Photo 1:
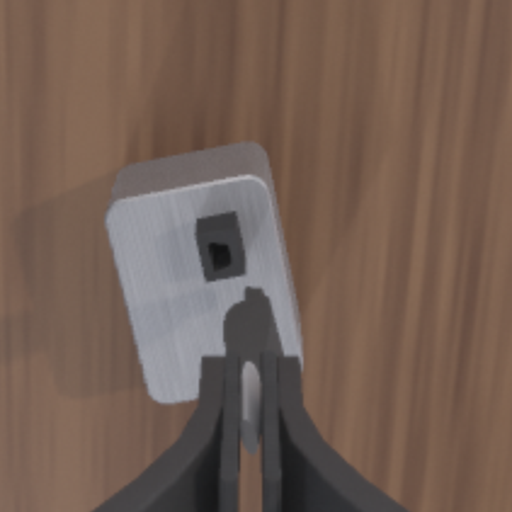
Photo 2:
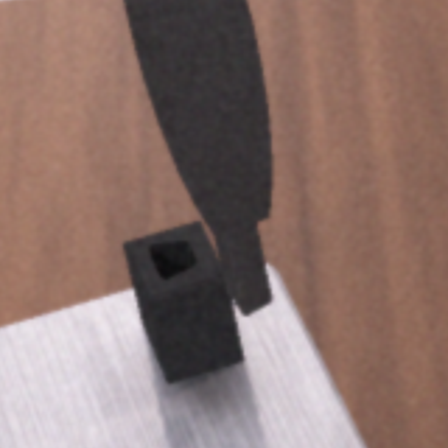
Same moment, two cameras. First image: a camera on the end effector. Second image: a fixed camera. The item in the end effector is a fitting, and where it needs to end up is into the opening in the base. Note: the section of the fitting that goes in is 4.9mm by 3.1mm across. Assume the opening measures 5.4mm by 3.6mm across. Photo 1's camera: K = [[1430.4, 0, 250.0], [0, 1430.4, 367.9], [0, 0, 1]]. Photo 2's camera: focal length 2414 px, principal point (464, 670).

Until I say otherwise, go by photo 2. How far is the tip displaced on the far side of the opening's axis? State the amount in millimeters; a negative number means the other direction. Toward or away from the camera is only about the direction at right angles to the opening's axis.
-8
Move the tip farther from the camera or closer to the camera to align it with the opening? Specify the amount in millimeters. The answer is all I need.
farther, 8 mm
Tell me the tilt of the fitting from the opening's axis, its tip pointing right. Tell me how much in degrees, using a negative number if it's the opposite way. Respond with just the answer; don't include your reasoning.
1
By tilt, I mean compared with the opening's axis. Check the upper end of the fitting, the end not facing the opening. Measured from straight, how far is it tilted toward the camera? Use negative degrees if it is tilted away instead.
-4°
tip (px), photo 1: (256, 297)
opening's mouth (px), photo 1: (220, 255)
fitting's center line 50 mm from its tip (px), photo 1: (250, 399)
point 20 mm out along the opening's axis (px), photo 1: (218, 296)
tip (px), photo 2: (251, 298)
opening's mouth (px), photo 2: (173, 257)
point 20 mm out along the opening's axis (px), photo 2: (129, 63)
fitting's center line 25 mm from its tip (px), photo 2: (193, 37)
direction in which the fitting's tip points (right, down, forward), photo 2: [0.12, 0.71, 0.70]
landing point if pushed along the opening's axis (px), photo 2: (251, 300)
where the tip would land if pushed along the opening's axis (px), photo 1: (256, 297)
